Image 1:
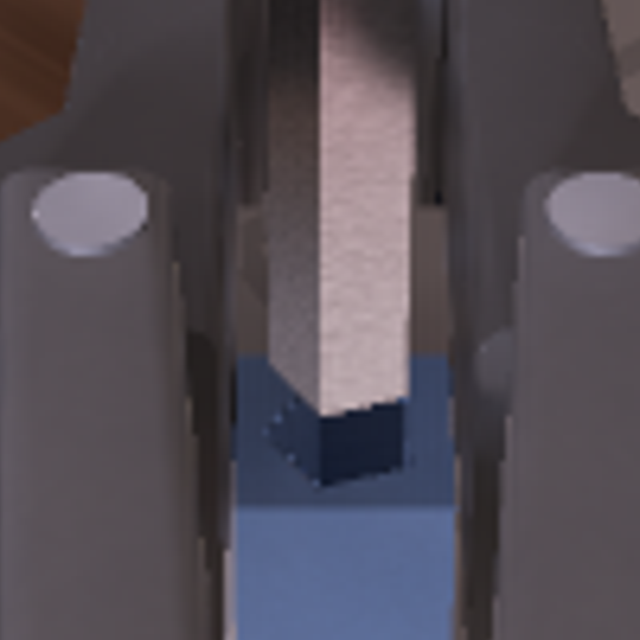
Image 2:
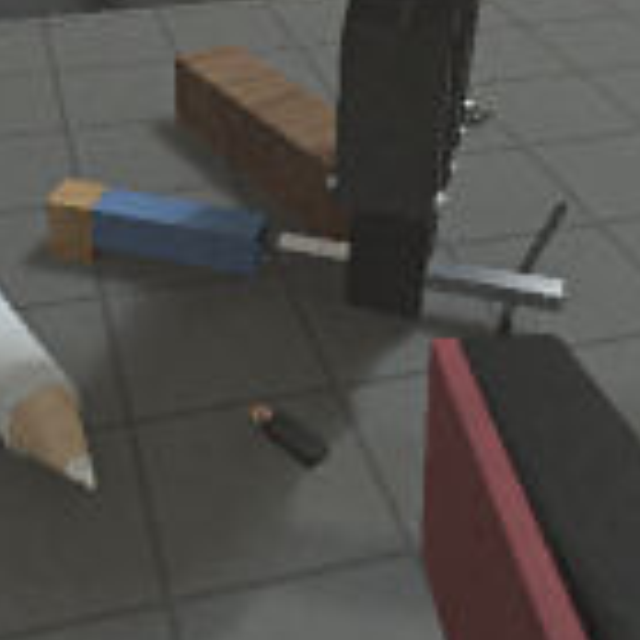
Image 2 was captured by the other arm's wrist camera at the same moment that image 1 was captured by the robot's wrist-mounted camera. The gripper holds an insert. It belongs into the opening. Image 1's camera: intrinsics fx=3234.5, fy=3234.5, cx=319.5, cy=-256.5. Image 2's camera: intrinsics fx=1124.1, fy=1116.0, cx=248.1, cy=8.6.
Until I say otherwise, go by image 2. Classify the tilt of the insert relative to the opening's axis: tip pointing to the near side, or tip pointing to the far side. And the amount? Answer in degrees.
0 deg

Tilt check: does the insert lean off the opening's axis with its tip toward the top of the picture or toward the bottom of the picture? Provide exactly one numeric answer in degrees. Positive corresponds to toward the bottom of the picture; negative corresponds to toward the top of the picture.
0
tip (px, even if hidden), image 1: [344, 371]
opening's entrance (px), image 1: [343, 430]
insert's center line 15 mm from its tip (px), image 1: [345, 171]
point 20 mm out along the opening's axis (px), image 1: [345, 166]
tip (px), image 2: [278, 247]
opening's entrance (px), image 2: [261, 244]
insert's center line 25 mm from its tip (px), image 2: [369, 263]
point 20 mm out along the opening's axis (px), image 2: [333, 257]
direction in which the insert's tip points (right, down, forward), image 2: [-0.95, -0.11, 0.28]
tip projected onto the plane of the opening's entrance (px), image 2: [261, 244]
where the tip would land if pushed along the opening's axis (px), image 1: [343, 431]
